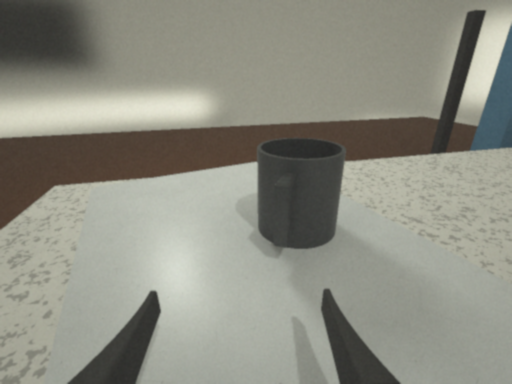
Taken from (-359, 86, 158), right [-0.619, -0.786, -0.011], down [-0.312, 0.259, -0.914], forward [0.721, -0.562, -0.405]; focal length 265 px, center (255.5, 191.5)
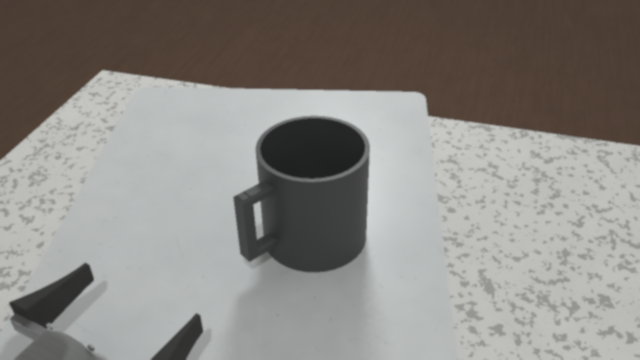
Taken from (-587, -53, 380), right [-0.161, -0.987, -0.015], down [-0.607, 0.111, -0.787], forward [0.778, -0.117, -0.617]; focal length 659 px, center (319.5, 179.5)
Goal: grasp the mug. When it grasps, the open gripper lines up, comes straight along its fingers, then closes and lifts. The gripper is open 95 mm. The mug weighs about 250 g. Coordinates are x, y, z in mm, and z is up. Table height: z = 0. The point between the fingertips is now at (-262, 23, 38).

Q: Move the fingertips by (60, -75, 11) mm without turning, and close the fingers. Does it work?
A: Yes.
